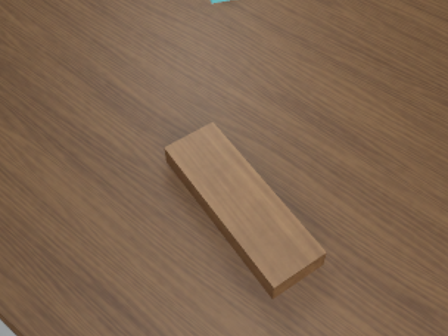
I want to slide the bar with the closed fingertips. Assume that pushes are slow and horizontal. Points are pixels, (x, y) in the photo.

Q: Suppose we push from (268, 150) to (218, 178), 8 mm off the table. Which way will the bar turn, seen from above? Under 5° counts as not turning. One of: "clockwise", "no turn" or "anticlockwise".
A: anticlockwise
